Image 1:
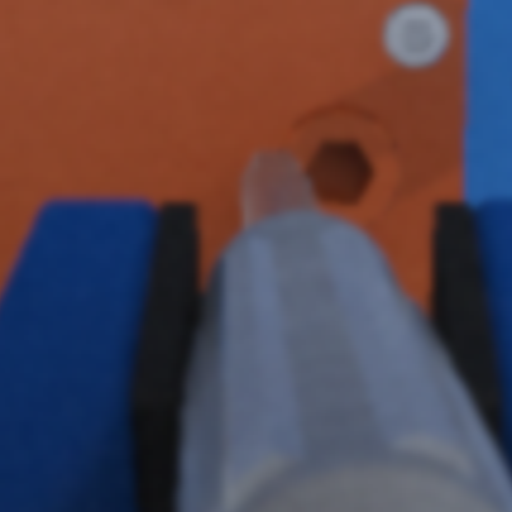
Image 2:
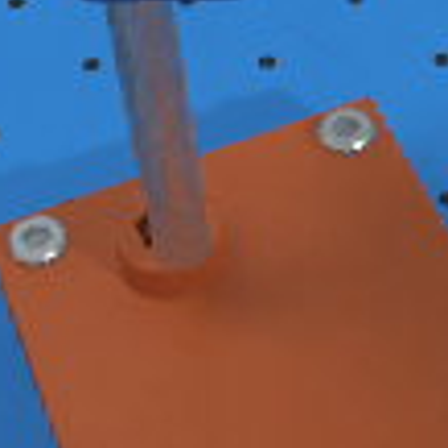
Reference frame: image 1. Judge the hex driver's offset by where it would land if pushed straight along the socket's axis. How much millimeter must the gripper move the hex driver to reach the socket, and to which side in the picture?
7 mm to the right

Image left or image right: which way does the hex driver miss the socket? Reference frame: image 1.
Image left

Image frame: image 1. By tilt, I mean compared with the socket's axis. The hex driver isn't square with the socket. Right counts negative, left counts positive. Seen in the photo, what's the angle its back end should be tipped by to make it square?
4°

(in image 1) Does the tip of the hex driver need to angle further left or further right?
Further right
